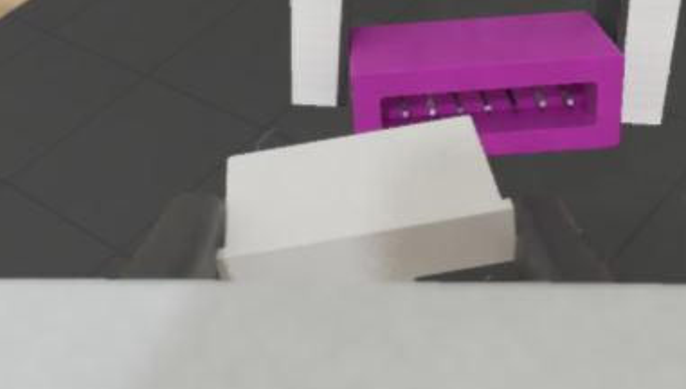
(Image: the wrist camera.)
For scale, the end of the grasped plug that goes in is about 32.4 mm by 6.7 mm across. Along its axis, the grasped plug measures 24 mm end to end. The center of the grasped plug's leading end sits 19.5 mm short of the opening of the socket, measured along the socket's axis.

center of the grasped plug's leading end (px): (352, 157)
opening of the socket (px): (489, 111)
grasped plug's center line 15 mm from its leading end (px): (362, 218)
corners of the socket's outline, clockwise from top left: (379, 97), (598, 81), (596, 125), (382, 141)
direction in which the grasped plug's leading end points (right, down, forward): [-0.10, -0.57, 0.81]
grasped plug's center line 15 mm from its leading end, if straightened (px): (356, 206)
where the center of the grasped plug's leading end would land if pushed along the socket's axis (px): (348, 105)
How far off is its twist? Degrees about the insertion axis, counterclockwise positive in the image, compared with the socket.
+5
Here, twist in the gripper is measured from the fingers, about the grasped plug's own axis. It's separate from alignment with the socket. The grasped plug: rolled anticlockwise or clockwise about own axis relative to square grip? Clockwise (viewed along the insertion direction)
anticlockwise
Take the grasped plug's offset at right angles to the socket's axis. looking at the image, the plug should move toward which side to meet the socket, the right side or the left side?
the right side
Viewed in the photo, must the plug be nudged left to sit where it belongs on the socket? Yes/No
No
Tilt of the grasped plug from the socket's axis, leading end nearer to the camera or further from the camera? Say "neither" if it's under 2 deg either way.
nearer
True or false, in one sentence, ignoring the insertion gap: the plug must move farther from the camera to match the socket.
True, it must move farther from the camera.
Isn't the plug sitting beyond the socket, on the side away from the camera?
No
